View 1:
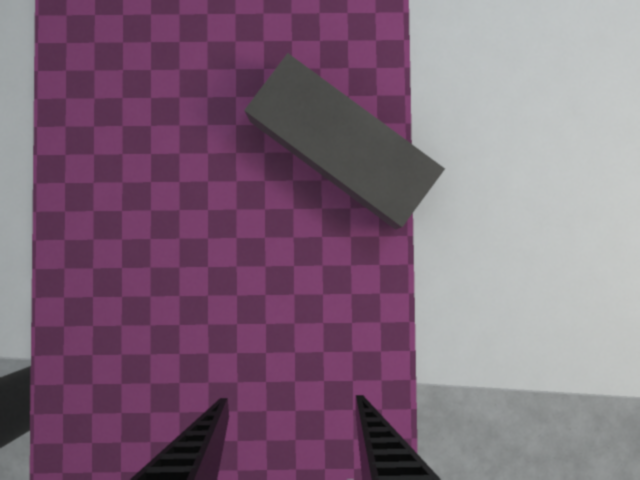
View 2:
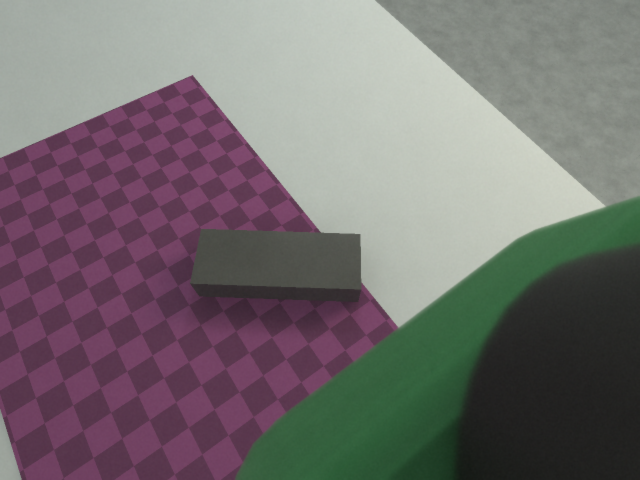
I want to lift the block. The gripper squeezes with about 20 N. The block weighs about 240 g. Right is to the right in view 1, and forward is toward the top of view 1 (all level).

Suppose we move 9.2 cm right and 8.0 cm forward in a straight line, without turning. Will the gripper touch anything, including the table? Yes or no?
No
